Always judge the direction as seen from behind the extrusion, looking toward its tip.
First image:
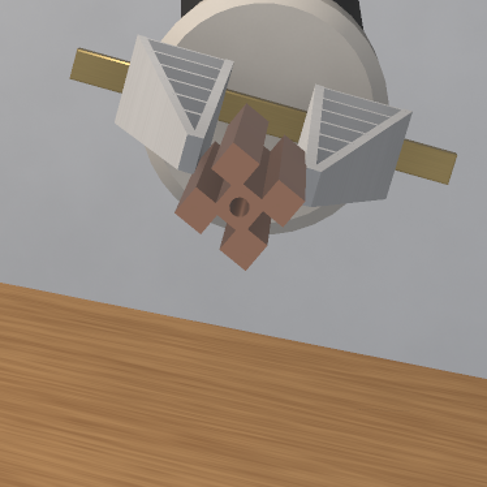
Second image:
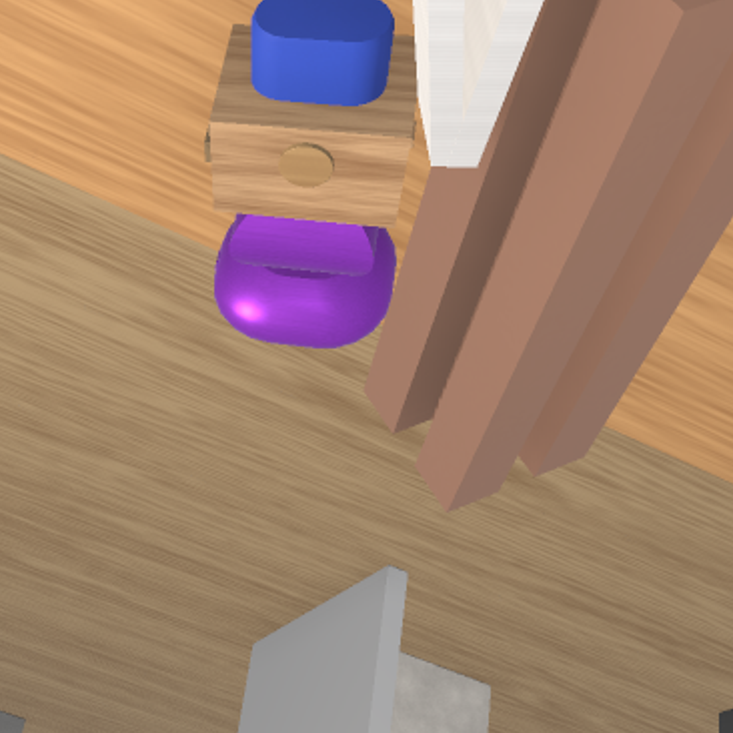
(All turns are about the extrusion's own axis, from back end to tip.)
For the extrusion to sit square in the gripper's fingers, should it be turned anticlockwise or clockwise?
Clockwise
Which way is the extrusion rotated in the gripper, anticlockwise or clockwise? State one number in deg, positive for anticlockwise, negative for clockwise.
+24
